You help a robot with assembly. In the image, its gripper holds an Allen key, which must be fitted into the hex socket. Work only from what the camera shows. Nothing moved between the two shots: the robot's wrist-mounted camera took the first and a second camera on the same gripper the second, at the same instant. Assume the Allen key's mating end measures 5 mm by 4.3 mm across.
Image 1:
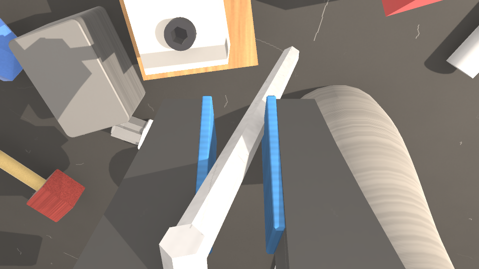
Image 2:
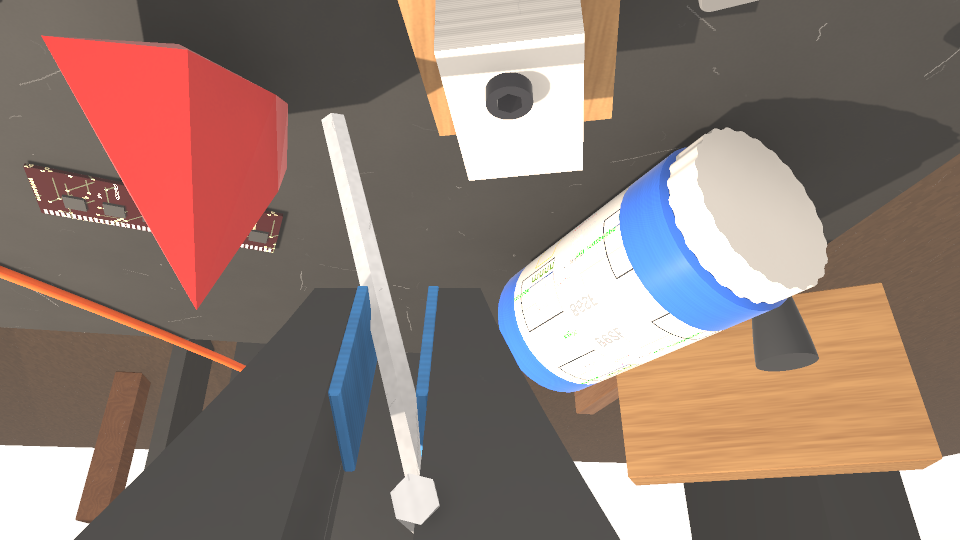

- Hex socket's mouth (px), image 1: (179, 35)
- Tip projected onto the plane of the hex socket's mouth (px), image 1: (288, 47)
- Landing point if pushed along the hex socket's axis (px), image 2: (337, 92)
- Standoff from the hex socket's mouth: 7.1 mm
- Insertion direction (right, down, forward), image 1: [0.01, -0.50, 0.86]
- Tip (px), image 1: (291, 54)
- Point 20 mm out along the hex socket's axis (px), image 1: (166, 55)
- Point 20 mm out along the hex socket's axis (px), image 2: (513, 185)

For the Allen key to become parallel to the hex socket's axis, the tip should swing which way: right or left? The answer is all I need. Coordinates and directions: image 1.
Left

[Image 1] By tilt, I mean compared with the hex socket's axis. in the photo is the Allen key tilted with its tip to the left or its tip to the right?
right
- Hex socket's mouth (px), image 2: (509, 103)

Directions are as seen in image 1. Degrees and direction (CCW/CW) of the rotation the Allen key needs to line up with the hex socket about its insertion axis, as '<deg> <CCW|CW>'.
8 CCW

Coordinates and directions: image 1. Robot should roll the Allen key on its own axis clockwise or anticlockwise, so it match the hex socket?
anticlockwise

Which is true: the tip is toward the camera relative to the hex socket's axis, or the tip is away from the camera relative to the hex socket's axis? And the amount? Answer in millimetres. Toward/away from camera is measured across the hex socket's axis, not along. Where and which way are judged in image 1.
Away, 0.4 mm

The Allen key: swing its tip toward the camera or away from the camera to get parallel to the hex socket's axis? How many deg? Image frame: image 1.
Away, 2°

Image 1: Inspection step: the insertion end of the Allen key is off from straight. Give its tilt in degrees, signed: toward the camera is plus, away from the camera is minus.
2°
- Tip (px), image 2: (333, 120)
